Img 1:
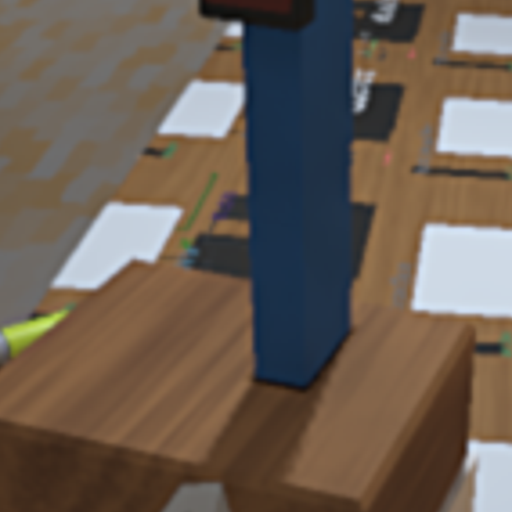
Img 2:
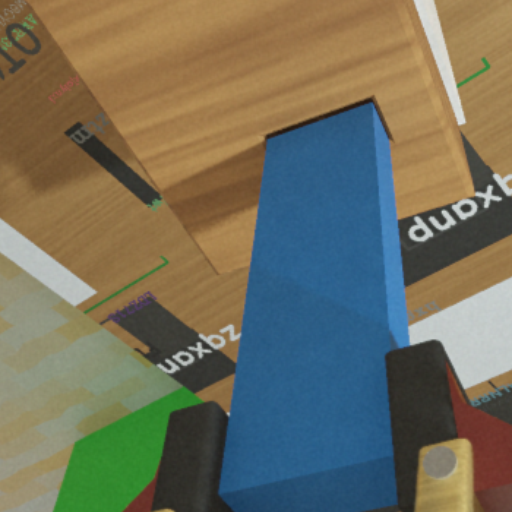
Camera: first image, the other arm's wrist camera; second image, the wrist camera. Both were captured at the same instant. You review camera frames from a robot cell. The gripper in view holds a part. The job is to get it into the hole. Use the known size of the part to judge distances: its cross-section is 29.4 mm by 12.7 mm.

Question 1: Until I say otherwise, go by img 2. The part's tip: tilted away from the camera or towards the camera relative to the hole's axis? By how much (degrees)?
0°
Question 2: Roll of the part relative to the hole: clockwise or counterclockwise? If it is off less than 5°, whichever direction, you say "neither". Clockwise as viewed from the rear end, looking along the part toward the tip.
neither
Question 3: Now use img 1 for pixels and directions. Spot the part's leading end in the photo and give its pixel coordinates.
(304, 351)
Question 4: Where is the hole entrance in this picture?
(303, 352)
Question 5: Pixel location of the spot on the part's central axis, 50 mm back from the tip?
(301, 155)
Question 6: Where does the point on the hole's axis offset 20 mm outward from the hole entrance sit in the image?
(302, 278)
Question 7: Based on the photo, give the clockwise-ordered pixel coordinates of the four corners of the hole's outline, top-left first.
(301, 318), (353, 328), (305, 390), (249, 378)
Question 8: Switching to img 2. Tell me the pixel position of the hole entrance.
(326, 139)
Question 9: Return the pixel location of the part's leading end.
(328, 140)
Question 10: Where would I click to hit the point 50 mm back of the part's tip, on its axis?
(326, 271)
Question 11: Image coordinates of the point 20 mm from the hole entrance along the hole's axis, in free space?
(325, 185)
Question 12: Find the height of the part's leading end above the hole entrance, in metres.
0.000 m
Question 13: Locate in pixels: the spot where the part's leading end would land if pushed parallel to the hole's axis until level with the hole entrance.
(328, 139)
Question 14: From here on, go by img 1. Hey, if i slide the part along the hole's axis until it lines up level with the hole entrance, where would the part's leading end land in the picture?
(304, 351)
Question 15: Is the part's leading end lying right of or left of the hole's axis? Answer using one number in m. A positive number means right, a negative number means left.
0.000
